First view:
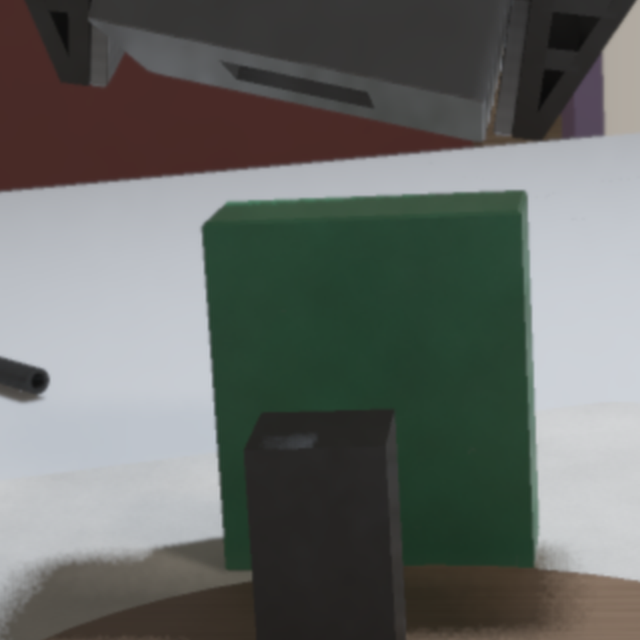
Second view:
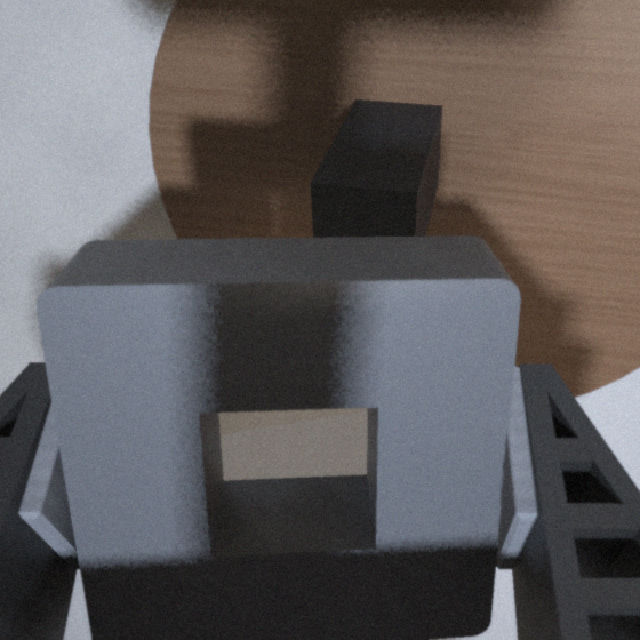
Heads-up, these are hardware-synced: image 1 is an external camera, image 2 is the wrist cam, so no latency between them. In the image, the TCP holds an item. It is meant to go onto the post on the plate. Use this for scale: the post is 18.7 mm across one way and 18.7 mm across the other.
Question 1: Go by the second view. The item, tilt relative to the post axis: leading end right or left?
left
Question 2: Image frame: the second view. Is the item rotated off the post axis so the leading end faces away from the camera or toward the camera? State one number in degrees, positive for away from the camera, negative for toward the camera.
18
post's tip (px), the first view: [321, 428]
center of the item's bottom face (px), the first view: [299, 85]
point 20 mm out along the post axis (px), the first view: [312, 283]
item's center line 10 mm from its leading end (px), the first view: [316, 10]
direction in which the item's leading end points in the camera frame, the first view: [-0.22, 0.97, 0.03]
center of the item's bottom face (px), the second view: [294, 415]
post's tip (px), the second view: [363, 234]
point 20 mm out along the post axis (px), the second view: [339, 298]
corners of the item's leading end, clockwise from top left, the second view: [75, 239], [490, 234], [467, 555], [122, 573]
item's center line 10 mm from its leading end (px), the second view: [292, 459]
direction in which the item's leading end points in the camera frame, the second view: [-0.10, -0.38, 0.92]
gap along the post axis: 46.3 mm
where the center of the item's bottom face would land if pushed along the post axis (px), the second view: [362, 235]
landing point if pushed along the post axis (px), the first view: [319, 429]
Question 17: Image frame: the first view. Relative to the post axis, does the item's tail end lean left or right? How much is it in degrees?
right, 16 deg
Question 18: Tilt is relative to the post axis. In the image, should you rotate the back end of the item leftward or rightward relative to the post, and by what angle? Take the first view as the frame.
Leftward, 16°
